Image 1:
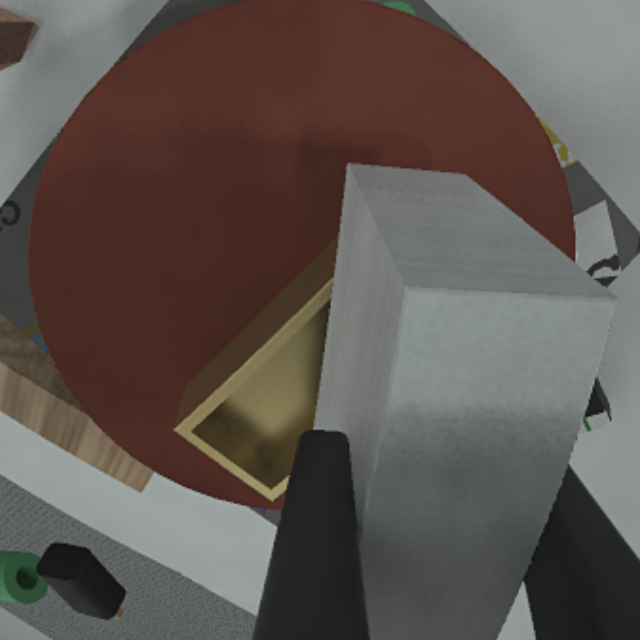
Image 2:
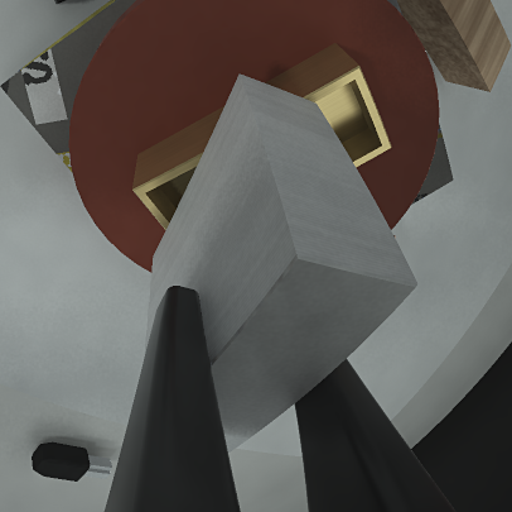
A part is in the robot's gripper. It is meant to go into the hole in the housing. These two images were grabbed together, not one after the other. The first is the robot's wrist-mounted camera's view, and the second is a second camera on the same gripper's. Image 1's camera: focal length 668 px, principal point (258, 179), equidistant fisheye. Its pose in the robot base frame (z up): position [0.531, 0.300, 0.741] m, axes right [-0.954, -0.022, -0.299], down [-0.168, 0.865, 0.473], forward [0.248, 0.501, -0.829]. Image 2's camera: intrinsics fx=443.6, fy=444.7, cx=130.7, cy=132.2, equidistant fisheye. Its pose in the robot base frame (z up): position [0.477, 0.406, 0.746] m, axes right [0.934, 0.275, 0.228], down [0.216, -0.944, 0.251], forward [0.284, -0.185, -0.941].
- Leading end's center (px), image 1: (383, 329)
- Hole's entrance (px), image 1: (339, 366)
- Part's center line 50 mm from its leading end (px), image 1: (439, 514)
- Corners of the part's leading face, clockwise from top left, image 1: (347, 162), (464, 173), (410, 463), (308, 458)
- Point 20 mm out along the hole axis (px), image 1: (347, 426)
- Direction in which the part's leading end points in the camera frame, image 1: [0.04, -0.21, 0.98]
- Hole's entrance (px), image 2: (266, 170)
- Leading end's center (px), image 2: (228, 188)
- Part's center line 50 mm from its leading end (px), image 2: (249, 360)
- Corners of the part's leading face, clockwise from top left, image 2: (239, 73), (316, 102), (217, 273), (153, 255)
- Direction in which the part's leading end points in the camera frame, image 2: [0.10, -0.47, 0.88]
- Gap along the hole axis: 0.2 mm
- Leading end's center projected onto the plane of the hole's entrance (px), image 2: (228, 187)
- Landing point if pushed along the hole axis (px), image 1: (383, 328)
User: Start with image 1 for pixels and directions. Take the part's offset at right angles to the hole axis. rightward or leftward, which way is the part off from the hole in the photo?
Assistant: rightward
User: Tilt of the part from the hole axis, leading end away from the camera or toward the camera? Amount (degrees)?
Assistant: 0 degrees
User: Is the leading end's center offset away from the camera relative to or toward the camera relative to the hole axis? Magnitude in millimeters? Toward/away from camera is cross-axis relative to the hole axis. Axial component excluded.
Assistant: Toward, 5.3 mm
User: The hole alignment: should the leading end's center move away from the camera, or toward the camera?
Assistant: Away
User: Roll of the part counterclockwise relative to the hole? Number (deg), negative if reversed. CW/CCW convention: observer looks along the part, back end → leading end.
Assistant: +37
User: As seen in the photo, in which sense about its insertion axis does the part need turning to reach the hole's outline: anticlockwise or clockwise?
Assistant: clockwise
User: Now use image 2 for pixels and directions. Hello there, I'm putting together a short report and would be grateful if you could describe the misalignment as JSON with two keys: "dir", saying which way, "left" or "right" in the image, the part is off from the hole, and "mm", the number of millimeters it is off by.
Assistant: {"dir": "left", "mm": 10.3}
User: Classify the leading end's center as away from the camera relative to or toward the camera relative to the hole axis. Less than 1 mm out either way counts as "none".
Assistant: Away
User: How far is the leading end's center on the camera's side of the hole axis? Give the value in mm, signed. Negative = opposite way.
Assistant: -2.5
